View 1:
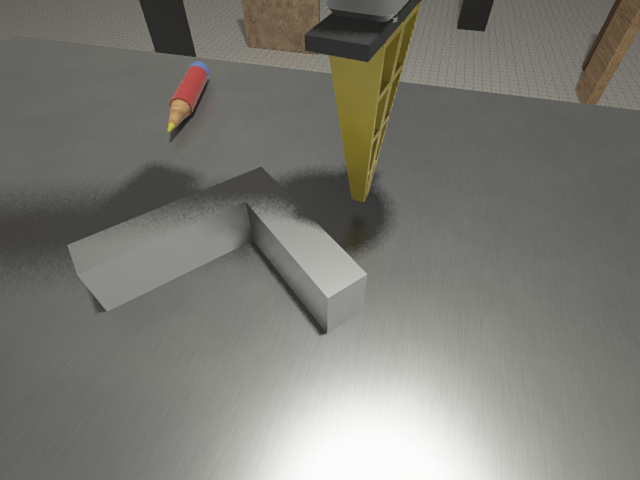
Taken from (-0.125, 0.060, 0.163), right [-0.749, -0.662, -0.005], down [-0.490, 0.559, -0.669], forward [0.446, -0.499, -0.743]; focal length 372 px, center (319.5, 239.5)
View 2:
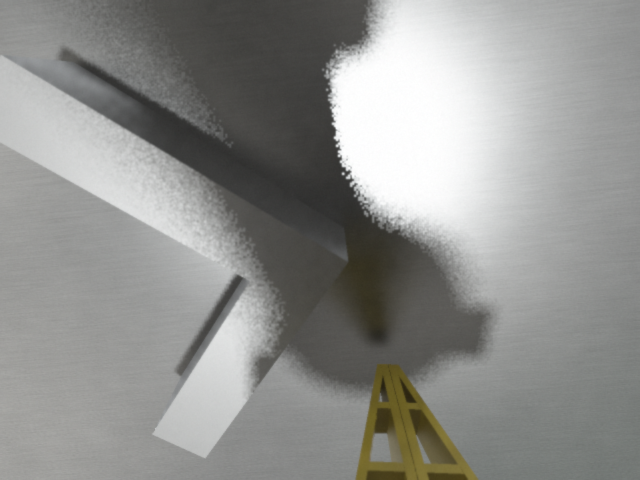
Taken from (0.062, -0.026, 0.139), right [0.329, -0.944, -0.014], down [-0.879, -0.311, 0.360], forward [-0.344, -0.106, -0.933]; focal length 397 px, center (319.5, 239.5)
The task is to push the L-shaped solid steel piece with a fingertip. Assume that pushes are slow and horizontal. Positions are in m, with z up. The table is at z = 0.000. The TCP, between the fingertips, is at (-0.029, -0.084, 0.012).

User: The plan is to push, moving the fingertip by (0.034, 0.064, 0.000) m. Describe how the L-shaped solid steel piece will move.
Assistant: It slides, and turns counterclockwise by about 15° (seen from above).

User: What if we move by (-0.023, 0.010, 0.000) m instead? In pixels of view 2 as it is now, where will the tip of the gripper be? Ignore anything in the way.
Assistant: (342, 407)
